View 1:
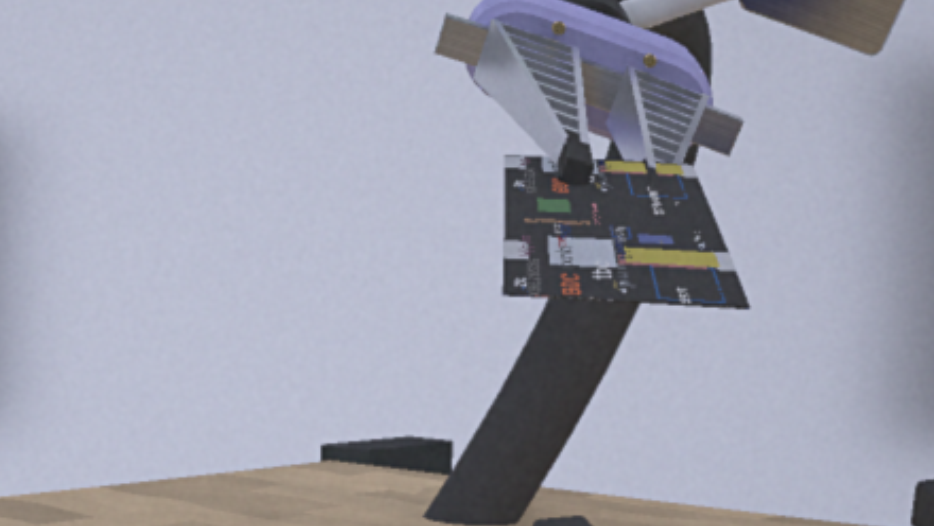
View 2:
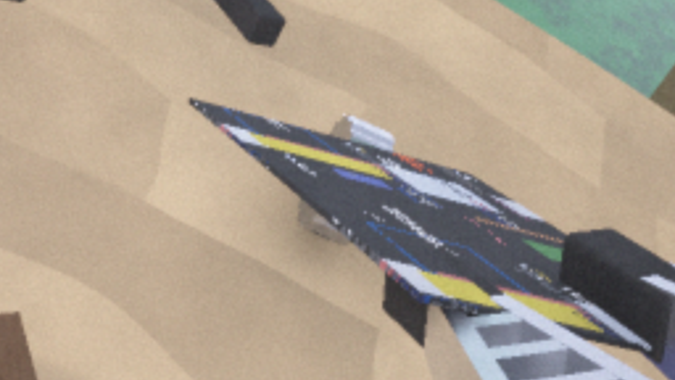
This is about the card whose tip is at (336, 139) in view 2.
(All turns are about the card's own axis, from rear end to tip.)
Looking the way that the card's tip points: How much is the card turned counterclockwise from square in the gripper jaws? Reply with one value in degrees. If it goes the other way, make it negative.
-17
